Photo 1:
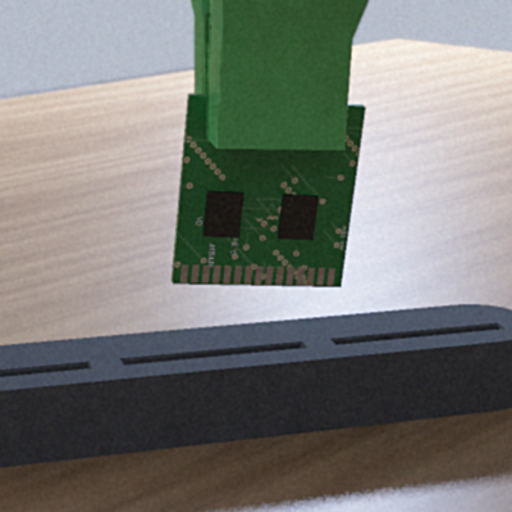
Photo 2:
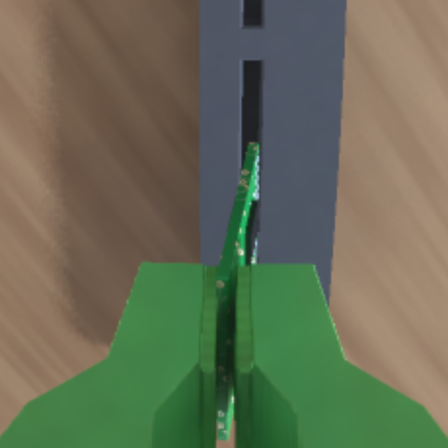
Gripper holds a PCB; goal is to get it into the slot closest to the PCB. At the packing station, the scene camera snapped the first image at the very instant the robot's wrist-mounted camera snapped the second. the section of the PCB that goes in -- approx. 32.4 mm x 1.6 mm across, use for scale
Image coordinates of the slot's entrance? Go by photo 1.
(214, 353)
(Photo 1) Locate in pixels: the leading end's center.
(257, 284)
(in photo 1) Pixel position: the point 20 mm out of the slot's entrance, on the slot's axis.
(210, 250)
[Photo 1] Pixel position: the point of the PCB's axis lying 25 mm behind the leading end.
(272, 158)
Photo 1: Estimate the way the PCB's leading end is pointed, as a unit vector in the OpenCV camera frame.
[-0.16, 0.90, 0.40]
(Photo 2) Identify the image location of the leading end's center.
(252, 223)
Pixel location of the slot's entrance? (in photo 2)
(250, 149)
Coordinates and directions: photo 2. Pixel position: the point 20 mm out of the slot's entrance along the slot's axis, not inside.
(253, 198)
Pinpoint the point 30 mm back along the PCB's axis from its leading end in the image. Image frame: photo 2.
(228, 339)
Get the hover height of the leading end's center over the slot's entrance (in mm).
12.6 mm
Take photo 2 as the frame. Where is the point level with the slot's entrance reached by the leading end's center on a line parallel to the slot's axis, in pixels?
(250, 191)
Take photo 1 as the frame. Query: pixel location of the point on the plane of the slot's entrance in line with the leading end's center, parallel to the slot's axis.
(259, 348)
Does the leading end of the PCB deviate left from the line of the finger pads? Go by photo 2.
No
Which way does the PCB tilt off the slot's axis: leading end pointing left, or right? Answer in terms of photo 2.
Right
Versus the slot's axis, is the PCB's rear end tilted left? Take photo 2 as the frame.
Yes
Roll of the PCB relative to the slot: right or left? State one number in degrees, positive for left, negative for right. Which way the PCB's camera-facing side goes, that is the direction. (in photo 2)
0
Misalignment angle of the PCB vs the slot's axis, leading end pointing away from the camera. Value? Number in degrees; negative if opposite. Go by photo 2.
-6
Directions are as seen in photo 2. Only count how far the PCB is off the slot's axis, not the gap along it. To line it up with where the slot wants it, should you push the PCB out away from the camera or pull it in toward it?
Pull in
